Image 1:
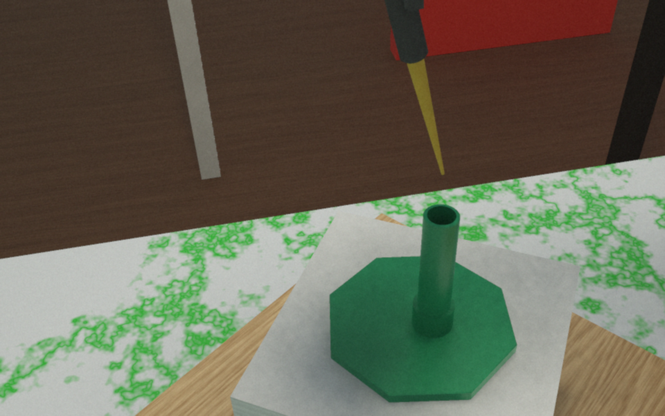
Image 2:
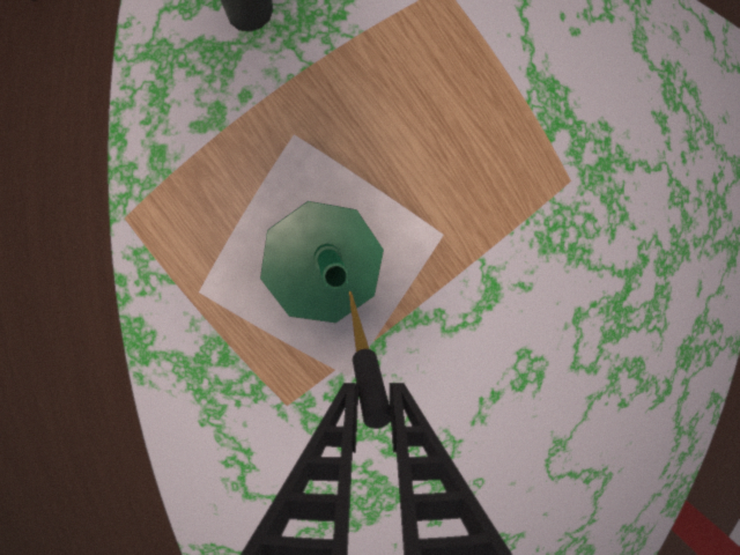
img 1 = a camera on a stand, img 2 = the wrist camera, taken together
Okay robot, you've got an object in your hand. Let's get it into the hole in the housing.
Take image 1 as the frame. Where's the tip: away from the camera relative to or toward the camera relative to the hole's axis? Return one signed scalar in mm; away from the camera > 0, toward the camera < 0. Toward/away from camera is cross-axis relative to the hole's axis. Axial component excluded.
-5.7

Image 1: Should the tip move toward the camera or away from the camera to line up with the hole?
Away

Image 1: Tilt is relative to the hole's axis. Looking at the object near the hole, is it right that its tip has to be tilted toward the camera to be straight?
Yes

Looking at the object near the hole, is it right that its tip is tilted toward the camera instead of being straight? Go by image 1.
No

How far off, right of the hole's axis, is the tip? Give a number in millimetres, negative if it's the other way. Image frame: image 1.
-0.9
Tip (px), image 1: [442, 173]
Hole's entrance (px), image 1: [441, 215]
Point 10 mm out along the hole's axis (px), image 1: [443, 196]
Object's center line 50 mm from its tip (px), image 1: [416, 65]
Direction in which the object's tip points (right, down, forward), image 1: [0.28, 0.71, 0.65]
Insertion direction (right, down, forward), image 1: [0.03, 0.76, 0.65]
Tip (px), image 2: [350, 292]
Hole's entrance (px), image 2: [335, 276]
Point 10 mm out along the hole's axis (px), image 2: [337, 280]
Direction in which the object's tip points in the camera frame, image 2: [-0.14, -0.45, 0.88]
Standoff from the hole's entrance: 26.0 mm
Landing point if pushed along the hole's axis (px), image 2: [344, 281]
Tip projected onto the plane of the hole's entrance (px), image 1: [438, 224]

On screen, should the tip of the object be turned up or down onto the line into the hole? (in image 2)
down

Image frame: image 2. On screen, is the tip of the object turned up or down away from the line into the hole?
up
